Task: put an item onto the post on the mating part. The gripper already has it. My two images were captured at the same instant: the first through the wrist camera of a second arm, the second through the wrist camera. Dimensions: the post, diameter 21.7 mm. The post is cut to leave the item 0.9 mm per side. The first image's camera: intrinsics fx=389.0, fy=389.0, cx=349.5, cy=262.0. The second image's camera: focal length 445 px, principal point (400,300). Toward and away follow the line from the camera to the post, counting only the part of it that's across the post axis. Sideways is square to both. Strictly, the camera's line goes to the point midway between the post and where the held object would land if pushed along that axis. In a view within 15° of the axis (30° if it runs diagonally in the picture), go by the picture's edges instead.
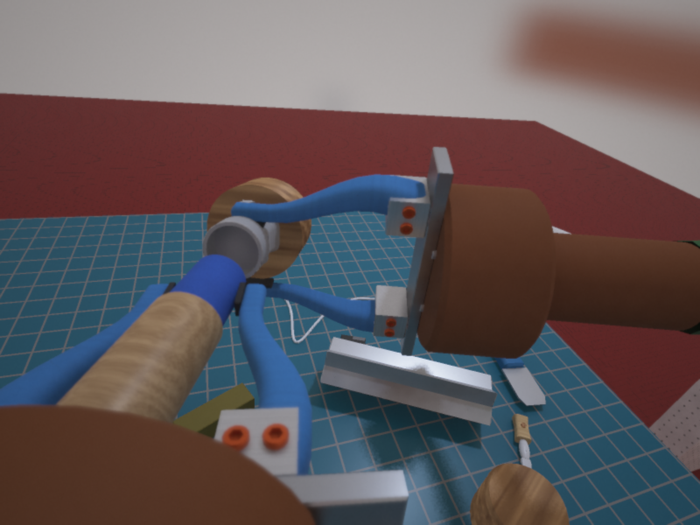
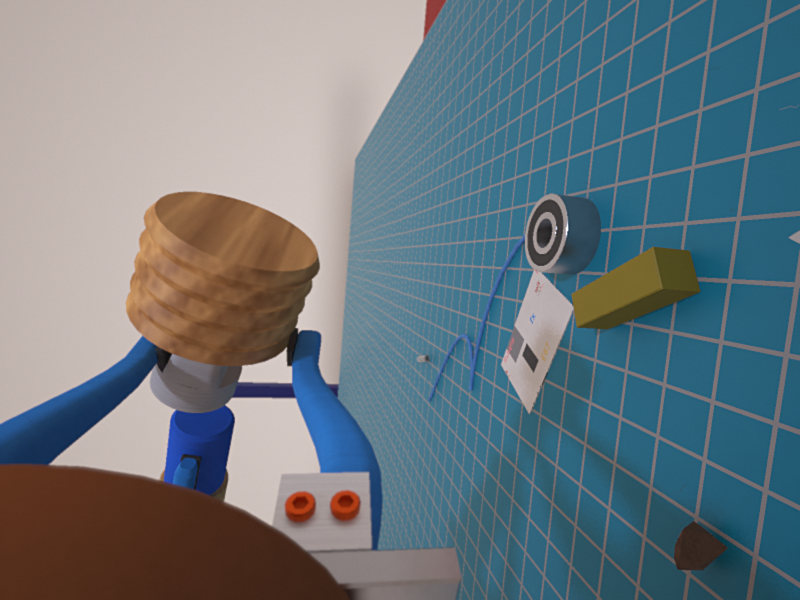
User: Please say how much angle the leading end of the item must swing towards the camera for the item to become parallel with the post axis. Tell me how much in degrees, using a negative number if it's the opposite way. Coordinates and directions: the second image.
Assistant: 3
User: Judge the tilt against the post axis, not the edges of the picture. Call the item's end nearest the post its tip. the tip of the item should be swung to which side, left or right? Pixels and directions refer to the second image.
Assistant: right
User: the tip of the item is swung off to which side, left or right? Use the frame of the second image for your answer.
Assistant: left
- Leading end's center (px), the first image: (232,251)
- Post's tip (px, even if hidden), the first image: (220,277)
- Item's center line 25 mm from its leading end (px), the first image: (250,236)
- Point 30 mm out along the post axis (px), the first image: (243,246)
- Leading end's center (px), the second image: (193,384)
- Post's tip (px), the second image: (203,417)
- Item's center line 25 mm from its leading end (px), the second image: (211,327)
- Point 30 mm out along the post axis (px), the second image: (213,349)
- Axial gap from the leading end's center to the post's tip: 14 mm
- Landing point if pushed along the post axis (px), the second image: (189,415)
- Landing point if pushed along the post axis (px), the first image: (220,266)
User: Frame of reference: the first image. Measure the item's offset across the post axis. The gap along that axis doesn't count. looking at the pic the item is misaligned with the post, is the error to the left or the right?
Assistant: to the left
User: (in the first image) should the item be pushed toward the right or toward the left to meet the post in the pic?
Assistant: toward the right
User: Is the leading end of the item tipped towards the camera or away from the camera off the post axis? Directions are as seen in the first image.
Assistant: Towards
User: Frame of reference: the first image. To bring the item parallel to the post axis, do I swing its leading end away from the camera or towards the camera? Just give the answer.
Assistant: Away
